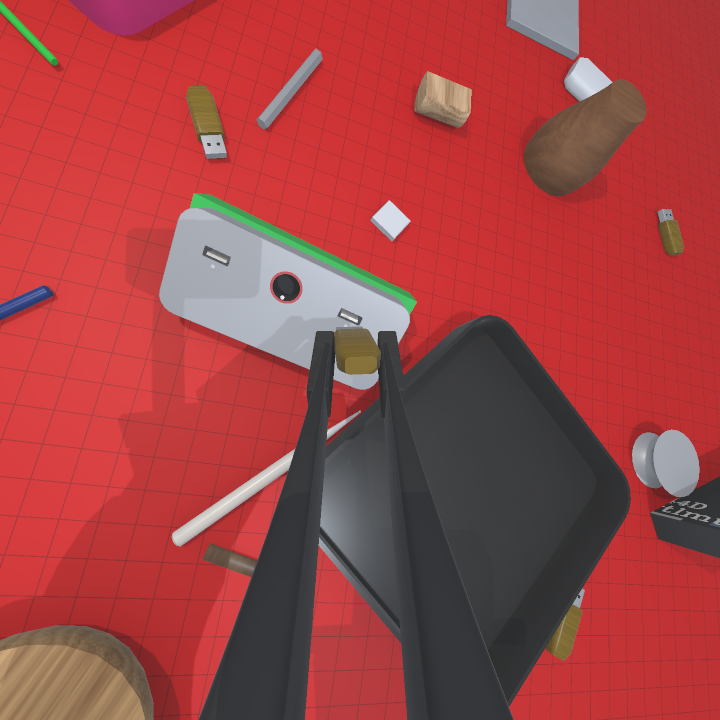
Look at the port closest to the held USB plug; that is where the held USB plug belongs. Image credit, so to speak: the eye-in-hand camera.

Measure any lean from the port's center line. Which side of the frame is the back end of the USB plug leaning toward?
Right

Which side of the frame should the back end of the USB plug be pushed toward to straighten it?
Left

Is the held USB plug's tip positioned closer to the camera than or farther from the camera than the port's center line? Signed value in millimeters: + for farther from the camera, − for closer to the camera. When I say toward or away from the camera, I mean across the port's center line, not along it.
-0.5

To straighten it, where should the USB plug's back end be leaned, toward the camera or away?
It should be leaned away from the camera.

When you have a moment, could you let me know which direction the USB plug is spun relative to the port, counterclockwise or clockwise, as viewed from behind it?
Counterclockwise

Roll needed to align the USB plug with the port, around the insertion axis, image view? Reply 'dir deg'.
cw 26
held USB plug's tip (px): (349, 331)
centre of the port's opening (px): (350, 316)
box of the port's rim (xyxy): [337, 307, 363, 325]
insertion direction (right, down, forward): [-0.04, -0.40, 0.92]
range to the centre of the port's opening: 17.5 cm
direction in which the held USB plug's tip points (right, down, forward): [-0.11, -0.33, 0.94]
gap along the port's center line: 23.7 mm
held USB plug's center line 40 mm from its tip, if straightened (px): (351, 370)
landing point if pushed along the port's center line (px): (348, 316)
